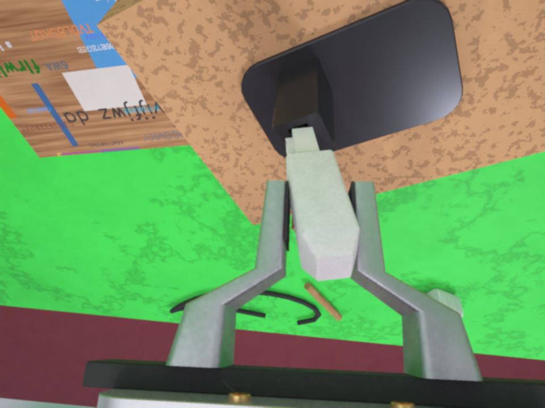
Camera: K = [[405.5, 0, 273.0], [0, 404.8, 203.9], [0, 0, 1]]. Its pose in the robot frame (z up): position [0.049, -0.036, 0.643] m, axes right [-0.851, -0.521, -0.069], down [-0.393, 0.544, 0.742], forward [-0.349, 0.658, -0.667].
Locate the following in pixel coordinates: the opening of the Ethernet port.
[304, 139]
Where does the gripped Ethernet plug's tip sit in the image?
[302, 142]
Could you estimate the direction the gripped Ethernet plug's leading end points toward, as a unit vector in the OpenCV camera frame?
[-0.09, -0.68, 0.73]
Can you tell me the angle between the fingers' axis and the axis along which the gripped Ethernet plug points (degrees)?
29 degrees
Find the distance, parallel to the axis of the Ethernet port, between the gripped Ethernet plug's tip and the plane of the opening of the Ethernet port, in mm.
1 mm
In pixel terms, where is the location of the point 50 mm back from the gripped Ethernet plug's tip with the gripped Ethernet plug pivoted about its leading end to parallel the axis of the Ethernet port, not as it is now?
[297, 270]
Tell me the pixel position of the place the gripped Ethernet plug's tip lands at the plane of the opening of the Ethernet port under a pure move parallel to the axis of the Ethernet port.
[302, 140]
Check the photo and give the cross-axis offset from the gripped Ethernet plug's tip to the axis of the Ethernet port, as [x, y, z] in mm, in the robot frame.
[-0.3, -0.6, 0.0]
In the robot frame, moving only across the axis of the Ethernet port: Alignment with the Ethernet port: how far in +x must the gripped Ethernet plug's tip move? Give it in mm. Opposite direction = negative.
0
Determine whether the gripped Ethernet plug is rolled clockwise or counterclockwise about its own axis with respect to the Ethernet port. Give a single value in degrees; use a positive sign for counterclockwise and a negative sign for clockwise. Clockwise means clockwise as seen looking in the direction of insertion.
-22
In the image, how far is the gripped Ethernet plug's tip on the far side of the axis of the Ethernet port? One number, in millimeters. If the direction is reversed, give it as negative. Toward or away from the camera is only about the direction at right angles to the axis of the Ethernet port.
0
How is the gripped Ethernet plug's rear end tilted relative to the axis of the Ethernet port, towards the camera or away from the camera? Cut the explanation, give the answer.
Towards
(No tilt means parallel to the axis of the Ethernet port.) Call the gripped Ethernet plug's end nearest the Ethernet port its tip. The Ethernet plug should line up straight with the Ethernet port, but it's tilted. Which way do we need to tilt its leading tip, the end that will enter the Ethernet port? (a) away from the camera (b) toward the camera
b
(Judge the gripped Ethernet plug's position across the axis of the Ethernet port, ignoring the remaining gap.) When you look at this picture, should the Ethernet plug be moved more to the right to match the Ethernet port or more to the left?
right
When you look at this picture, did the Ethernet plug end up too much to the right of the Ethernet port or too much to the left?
left
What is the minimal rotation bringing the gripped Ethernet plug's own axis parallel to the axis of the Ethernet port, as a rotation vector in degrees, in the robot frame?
[-9, 5, 0]
